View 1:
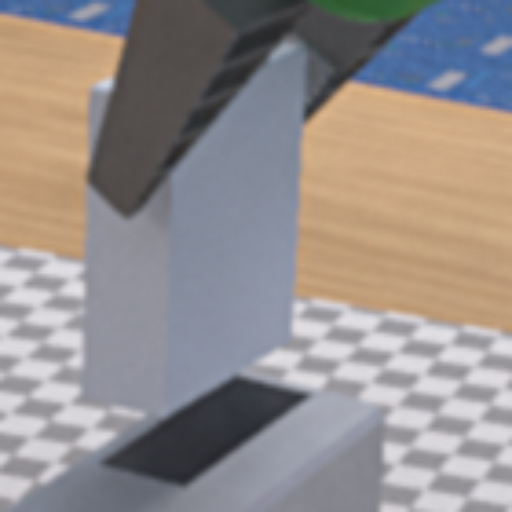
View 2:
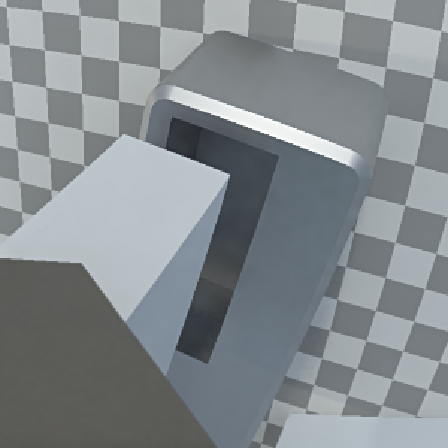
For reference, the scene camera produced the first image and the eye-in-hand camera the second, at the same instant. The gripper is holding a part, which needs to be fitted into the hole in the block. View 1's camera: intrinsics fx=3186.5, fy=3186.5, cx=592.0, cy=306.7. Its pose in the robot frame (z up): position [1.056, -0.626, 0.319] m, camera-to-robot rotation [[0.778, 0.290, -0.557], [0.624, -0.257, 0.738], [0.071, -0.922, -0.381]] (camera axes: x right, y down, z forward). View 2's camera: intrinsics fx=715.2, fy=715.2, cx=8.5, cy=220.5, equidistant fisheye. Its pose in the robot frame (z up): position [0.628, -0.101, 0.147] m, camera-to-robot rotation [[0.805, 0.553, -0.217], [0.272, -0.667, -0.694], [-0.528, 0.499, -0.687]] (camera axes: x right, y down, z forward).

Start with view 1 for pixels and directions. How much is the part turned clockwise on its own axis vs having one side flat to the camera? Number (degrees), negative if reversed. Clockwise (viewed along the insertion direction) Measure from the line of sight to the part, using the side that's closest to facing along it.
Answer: 30
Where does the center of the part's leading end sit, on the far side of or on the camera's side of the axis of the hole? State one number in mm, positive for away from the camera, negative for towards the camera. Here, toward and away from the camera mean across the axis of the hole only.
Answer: 3.0
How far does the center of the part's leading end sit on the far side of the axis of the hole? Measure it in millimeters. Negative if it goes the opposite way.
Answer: 3.0
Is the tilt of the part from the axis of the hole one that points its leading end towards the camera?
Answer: yes
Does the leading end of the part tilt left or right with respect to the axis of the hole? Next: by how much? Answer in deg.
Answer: left, 1 degree
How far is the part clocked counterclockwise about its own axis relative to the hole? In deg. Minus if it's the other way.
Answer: 0
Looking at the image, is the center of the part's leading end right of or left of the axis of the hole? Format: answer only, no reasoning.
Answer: left
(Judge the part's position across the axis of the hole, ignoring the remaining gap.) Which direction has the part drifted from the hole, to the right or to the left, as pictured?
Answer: It has drifted to the left.
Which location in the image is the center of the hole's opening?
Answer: (208, 428)
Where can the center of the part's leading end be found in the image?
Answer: (189, 370)
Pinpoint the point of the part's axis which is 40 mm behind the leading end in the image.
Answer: (196, 188)
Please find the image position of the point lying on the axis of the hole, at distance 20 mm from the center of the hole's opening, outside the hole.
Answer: (211, 340)
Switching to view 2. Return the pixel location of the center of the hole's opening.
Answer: (193, 253)
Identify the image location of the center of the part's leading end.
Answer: (147, 274)
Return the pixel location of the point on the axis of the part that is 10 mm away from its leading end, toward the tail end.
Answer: (124, 303)
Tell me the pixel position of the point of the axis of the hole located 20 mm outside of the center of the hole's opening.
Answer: (154, 313)
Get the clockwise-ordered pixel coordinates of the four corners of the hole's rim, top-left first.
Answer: (171, 116), (279, 156), (207, 364), (124, 327)
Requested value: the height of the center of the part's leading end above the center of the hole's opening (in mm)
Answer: 11.7 mm
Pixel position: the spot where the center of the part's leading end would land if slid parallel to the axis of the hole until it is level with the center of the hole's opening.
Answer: (169, 241)
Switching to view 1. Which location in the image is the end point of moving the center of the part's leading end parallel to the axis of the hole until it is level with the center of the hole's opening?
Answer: (188, 421)
